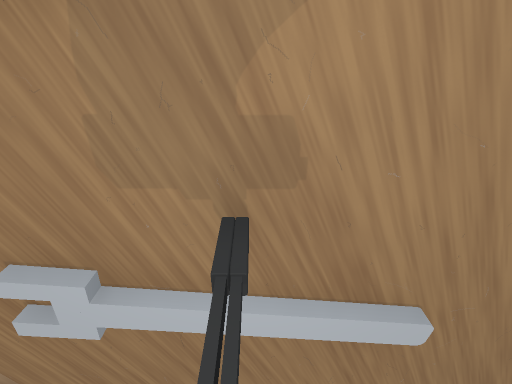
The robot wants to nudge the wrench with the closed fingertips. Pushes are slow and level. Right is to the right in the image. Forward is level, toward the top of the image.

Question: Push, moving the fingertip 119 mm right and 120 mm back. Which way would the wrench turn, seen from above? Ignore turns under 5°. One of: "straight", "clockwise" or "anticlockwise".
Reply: clockwise

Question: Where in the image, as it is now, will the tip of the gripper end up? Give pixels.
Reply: [390, 348]

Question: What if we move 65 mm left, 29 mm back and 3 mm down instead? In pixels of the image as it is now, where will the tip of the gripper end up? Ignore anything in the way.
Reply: [135, 261]

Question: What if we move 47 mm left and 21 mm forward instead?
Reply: [145, 194]

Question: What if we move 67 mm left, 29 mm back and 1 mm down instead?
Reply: [130, 263]
